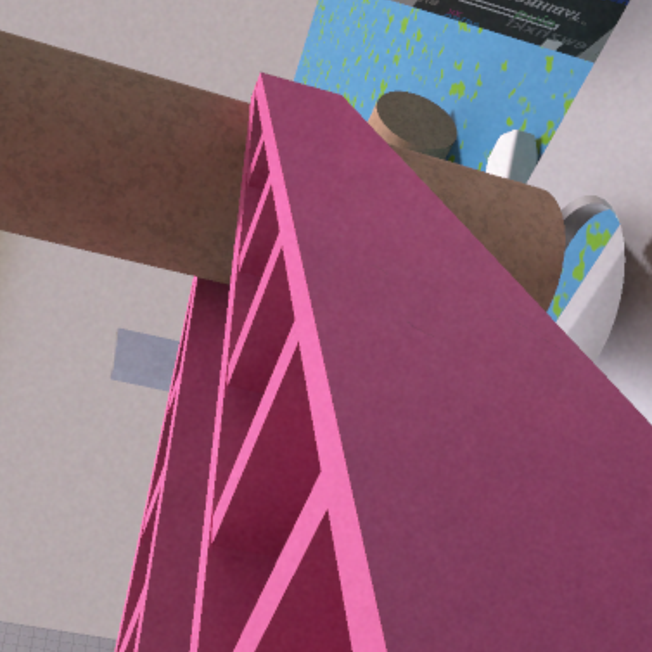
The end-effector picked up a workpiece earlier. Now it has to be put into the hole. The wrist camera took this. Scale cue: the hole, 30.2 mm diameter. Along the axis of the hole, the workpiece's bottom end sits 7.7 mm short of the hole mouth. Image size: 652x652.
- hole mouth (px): (566, 293)
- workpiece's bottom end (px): (516, 267)
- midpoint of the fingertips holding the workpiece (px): (265, 183)
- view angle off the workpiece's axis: 60.9°
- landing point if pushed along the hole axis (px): (559, 278)
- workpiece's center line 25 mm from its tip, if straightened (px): (371, 230)

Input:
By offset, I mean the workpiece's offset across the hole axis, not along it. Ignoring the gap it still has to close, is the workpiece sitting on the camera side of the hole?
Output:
No

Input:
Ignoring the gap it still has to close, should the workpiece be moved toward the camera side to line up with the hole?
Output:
Yes

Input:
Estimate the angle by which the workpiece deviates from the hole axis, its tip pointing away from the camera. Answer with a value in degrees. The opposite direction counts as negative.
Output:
4.6
